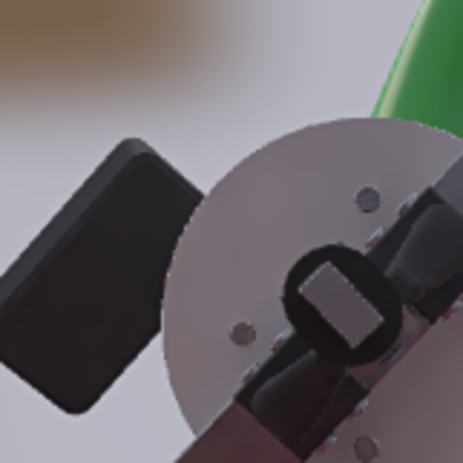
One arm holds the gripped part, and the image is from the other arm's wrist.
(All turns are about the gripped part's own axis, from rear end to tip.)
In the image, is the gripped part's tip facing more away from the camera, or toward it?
toward
